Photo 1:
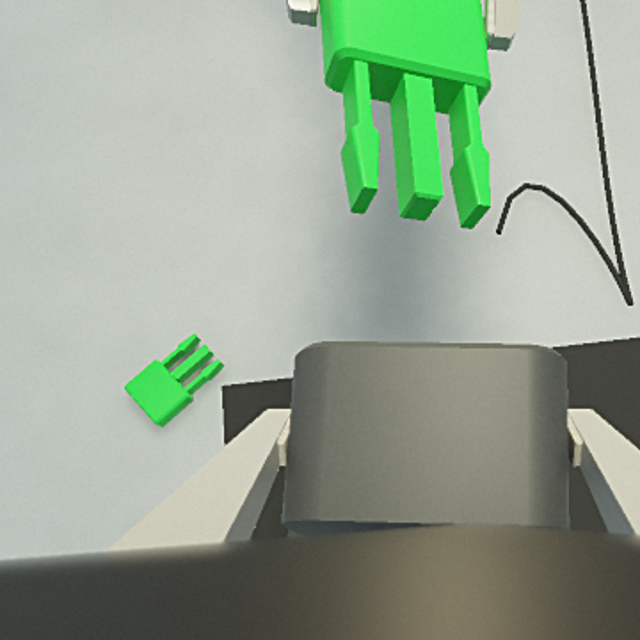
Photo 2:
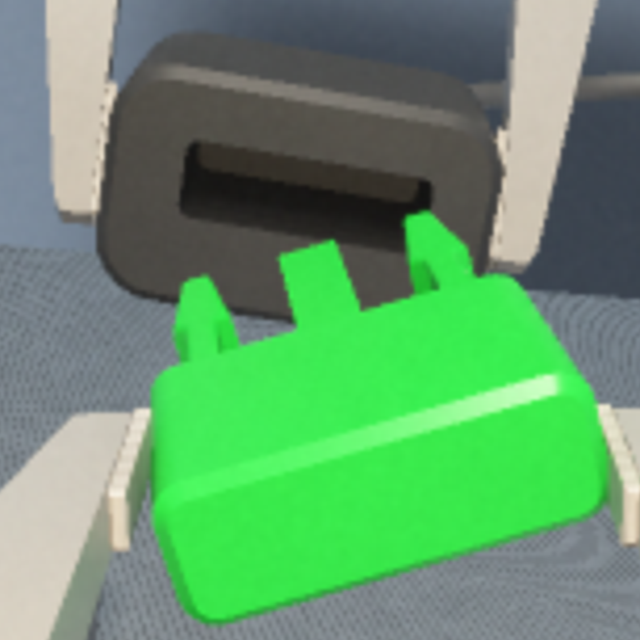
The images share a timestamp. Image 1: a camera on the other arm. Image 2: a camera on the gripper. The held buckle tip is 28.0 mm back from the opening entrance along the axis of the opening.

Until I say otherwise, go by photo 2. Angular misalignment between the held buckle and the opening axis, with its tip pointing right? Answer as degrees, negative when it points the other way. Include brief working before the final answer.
Tip at [317, 287]
30 mm back along its center line: [356, 410]
If it were straight, that would be at [308, 402]
The difference has a component of 47.8 px right
At about 13.84 px/mm, that's 47.8 / 13.84 = 3.5 mm
Its rear end leans asin(3.5 / 30) = 7° that way, so its tip points left
Answer: -7
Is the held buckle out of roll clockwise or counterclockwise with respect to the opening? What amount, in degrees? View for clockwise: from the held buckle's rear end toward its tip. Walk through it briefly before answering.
Across its tip, its midline runs from [193, 322] to [440, 251]
Matched to the opening, that would run from [189, 270] to [441, 303]
So it's rolled about 24° counterclockwise
Answer: counterclockwise, 24°
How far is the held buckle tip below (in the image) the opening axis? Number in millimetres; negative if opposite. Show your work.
Tip at [317, 287], opening at [306, 198]
Gap along the axis ≈ 28.0 mm
Pushed straight in, it lands at [322, 212]
Its miss has a component of 13.6 px down in the image
Scale that way ≈ 9.61 px/mm
Offset = 13.6 / 9.61 = 1.4 mm
Answer: 1.4
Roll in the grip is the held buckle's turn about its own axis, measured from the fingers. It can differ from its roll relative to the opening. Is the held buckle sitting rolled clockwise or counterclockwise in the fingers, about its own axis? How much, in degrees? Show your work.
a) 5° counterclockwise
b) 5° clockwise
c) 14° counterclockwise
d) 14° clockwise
Across its tip, its midline runs from [193, 322] to [440, 251]
Square in the fingers, that would run from [188, 292] to [444, 281]
So it's rolled about 14° counterclockwise
Answer: c
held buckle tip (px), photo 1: [421, 209]
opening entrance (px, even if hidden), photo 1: [427, 365]
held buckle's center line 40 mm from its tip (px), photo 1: [402, 13]
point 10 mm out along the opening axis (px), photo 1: [429, 306]
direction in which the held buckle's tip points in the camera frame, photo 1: [0.08, 0.96, -0.25]
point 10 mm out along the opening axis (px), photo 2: [303, 221]
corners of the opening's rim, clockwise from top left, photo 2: [187, 138], [436, 180], [421, 257], [176, 216]
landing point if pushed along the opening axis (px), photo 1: [415, 367]
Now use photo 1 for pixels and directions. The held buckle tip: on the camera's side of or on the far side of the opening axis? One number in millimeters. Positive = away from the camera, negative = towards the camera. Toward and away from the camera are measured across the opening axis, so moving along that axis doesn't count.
1.2
